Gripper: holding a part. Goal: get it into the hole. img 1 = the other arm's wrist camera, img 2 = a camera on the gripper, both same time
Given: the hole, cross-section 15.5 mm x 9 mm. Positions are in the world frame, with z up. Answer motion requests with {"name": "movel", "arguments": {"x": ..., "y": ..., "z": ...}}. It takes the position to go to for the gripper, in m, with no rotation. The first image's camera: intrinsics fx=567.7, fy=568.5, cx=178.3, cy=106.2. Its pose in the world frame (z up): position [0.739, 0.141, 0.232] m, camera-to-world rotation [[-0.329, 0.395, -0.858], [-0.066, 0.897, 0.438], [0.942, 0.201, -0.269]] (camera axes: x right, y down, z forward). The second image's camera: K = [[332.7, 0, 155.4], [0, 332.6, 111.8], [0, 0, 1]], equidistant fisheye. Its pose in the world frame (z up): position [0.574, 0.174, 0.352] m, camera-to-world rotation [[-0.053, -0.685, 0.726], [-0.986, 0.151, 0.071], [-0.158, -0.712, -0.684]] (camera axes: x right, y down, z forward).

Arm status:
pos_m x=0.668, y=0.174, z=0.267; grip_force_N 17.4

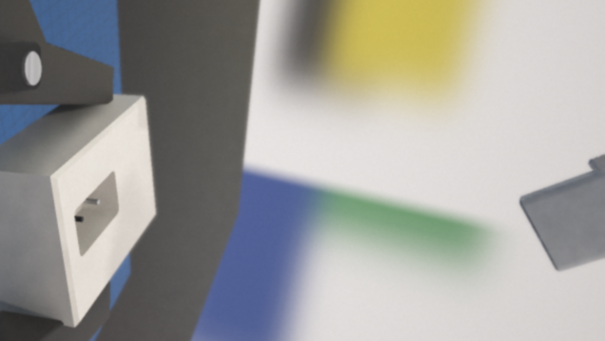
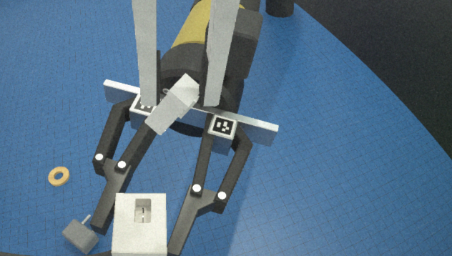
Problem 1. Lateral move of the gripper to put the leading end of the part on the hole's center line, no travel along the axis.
{"name": "movel", "arguments": {"x": 0.663, "y": 0.183, "z": 0.268}}
